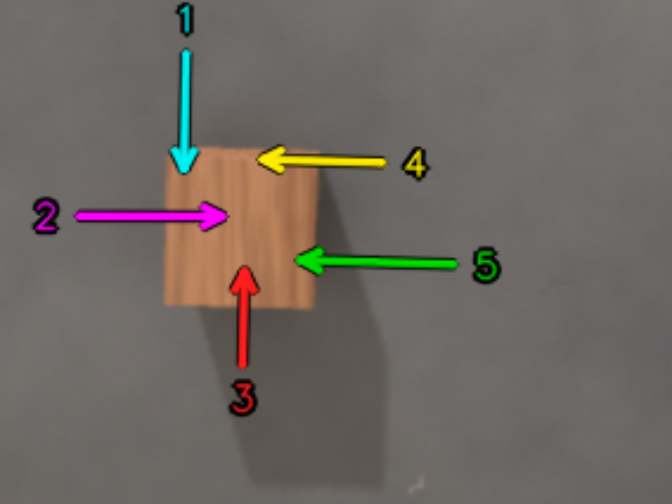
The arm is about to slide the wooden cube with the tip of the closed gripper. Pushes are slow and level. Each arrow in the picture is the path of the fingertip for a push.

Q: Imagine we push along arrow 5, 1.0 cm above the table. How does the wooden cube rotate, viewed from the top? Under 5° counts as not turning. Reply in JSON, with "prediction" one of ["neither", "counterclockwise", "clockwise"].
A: {"prediction": "clockwise"}
